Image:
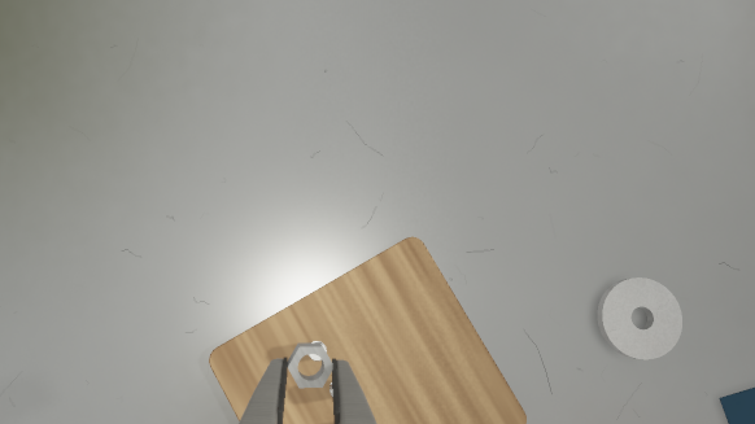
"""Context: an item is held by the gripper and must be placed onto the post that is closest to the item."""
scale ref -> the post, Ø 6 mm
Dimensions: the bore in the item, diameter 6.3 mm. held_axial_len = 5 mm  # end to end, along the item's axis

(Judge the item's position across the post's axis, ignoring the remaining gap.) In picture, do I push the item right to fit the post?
Yes
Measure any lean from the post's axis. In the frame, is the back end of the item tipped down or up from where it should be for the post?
down
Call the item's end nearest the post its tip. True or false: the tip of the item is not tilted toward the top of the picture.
False
